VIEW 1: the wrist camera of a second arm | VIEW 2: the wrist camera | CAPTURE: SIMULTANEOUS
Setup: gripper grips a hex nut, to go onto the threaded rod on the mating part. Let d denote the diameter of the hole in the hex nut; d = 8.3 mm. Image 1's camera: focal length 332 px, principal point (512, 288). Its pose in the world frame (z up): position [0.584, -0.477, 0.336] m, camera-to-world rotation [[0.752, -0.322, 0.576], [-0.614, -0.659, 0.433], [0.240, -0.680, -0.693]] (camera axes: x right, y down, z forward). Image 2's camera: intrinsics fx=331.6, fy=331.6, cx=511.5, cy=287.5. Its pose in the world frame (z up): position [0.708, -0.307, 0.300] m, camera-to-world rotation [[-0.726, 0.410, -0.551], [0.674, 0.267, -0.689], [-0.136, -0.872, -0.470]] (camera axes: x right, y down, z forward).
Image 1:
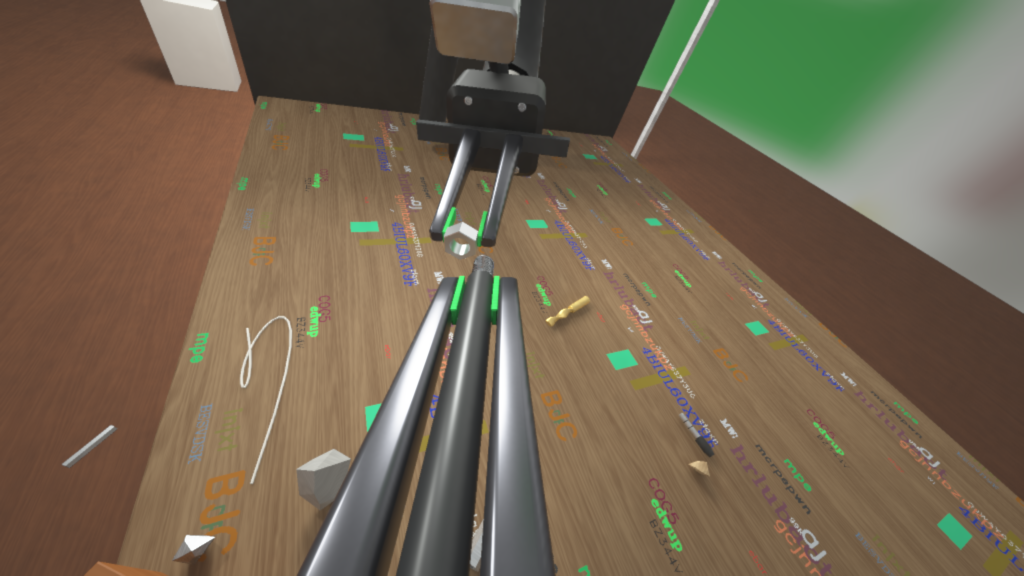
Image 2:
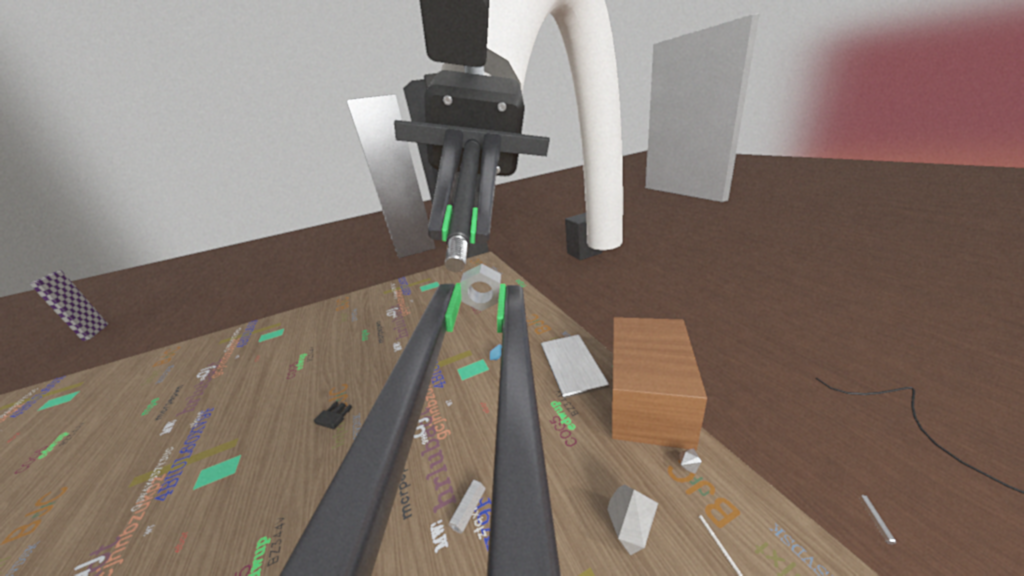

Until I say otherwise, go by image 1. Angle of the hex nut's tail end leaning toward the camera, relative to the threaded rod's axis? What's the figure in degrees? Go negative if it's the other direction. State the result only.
14

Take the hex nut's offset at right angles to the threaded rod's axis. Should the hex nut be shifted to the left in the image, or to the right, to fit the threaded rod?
It should be shifted to the right.
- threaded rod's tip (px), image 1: (483, 264)
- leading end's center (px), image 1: (459, 246)
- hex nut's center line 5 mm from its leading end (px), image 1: (461, 239)
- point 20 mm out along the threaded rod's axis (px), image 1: (487, 243)
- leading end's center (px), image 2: (482, 282)
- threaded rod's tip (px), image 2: (454, 264)
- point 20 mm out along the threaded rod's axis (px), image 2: (449, 302)
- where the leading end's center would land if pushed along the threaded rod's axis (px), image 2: (483, 262)
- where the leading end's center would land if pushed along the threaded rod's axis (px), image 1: (455, 258)

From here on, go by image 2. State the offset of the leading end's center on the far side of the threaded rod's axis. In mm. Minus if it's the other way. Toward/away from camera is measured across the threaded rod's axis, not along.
-3
